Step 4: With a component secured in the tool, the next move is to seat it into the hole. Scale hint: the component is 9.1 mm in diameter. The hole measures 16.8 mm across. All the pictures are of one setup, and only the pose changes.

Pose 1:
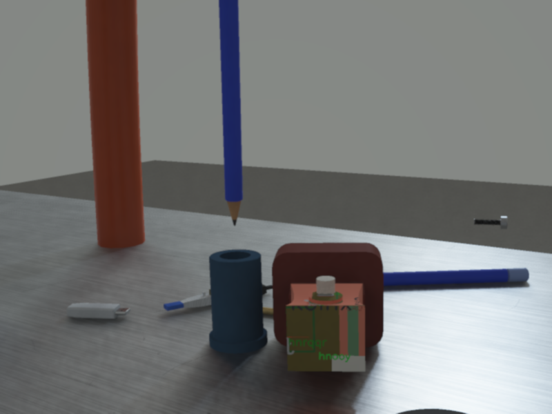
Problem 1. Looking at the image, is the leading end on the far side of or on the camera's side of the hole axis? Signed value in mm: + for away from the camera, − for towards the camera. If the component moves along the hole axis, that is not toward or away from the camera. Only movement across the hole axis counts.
-6.0
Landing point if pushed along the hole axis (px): (236, 258)

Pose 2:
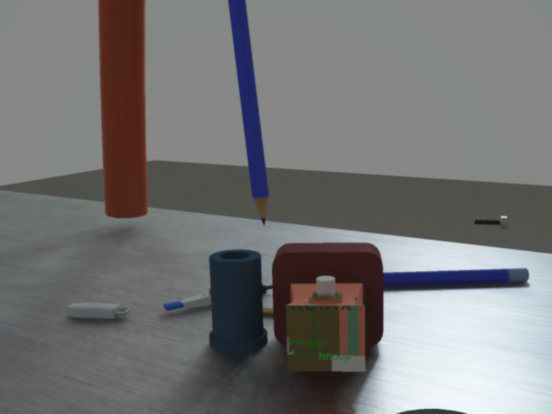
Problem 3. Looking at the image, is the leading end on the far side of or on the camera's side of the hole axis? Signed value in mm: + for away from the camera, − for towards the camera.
1.4
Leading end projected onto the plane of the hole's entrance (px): (265, 253)

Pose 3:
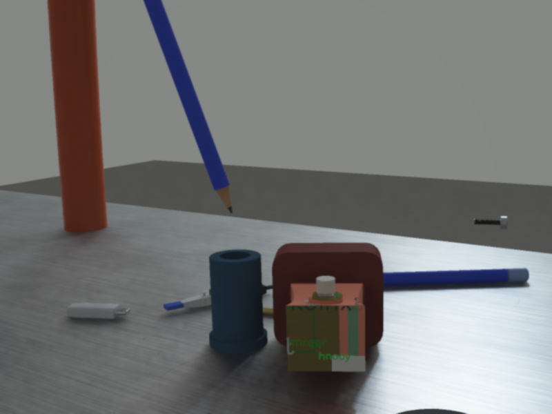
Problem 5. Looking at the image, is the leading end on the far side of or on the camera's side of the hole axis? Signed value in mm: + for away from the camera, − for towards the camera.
14.5
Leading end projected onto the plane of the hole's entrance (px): (233, 249)

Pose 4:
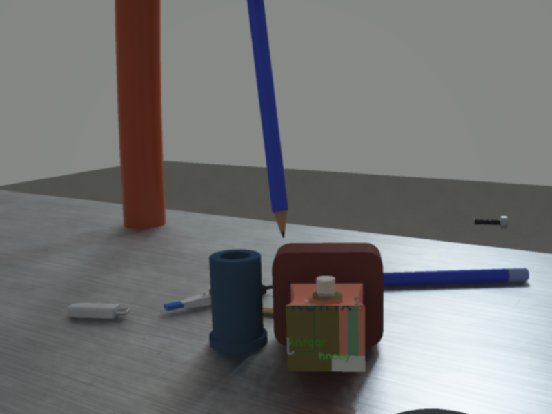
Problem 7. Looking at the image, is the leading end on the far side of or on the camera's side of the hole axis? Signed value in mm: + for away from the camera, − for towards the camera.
11.7
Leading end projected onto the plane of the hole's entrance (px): (283, 248)

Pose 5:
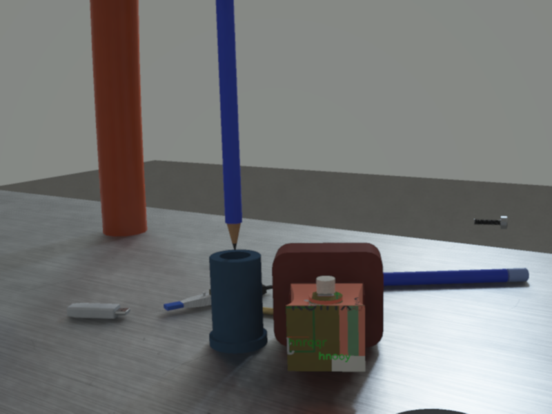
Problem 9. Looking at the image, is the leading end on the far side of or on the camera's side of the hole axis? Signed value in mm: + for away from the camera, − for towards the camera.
0.0
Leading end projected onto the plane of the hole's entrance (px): (235, 255)

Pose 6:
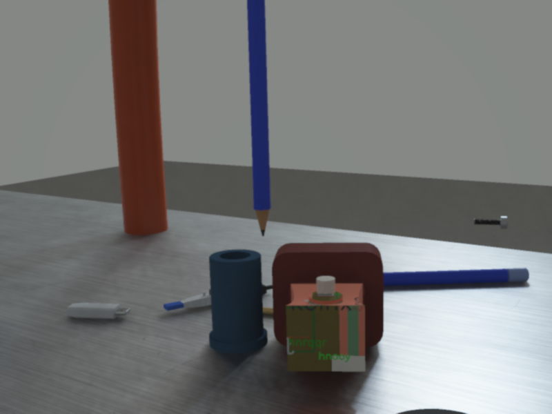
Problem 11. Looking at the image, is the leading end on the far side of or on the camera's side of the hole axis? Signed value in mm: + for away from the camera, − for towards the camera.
2.7
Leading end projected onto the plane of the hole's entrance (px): (263, 253)

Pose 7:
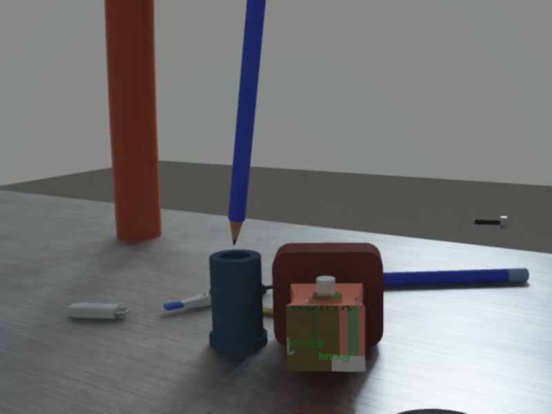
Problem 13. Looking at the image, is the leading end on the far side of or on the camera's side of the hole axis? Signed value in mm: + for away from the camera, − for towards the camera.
1.4
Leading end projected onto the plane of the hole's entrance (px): (234, 254)

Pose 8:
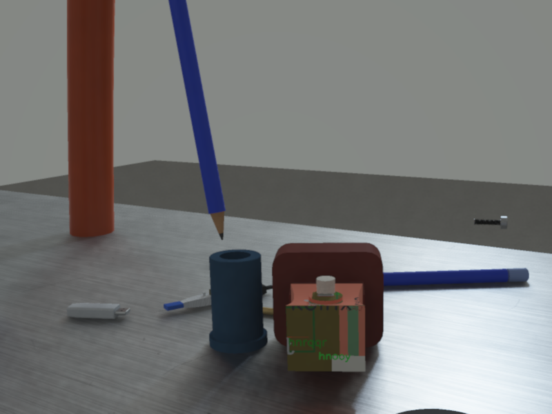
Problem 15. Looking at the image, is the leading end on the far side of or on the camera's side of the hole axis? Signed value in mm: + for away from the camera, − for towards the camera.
-0.6
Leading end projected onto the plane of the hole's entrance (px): (223, 256)
